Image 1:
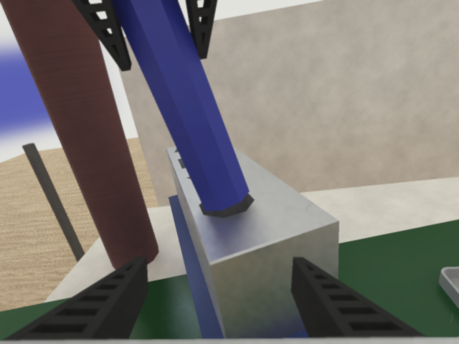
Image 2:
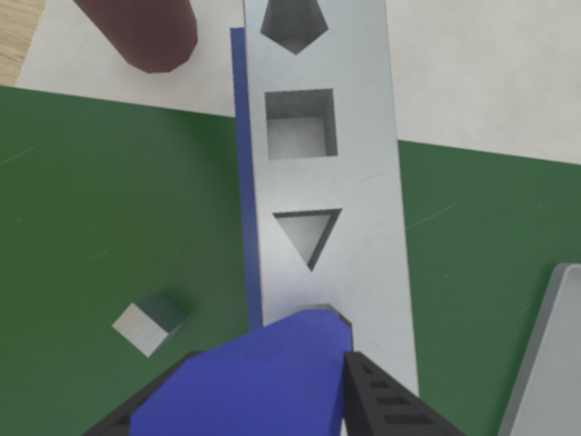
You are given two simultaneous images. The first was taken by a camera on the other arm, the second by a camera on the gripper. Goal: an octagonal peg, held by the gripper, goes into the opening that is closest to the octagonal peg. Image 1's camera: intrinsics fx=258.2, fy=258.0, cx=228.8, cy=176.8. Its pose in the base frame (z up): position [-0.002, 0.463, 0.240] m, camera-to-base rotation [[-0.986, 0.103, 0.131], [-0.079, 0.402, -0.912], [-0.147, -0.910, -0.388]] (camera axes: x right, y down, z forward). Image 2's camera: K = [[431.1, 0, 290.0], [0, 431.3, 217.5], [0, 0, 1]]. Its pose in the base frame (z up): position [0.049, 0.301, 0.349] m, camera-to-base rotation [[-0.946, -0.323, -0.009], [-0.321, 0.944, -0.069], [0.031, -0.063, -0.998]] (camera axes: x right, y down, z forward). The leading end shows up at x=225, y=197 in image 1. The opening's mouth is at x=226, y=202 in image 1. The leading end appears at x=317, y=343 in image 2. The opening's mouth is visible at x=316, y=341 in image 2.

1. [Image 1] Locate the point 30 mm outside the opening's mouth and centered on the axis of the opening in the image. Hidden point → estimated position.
x=217, y=153
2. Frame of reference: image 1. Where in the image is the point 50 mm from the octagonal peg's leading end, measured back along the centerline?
x=191, y=114
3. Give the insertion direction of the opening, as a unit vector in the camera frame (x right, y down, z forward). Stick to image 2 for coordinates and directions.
[-0.03, 0.06, 1.00]
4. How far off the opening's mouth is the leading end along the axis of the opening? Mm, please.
3.2 mm
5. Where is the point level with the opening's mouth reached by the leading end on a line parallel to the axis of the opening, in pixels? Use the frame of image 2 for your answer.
x=316, y=341
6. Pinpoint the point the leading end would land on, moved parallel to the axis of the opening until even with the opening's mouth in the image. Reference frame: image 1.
x=226, y=202
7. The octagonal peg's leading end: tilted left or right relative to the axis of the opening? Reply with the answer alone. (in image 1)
right
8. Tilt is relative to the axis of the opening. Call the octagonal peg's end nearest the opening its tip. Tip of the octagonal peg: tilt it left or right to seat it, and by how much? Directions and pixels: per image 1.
Left by 12°
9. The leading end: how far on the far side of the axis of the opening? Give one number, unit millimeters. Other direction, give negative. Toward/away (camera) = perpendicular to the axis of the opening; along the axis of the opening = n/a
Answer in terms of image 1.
0.0
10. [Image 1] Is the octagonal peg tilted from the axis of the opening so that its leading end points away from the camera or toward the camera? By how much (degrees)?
toward, 3°
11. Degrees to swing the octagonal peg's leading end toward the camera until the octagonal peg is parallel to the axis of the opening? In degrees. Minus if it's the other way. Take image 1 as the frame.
-3
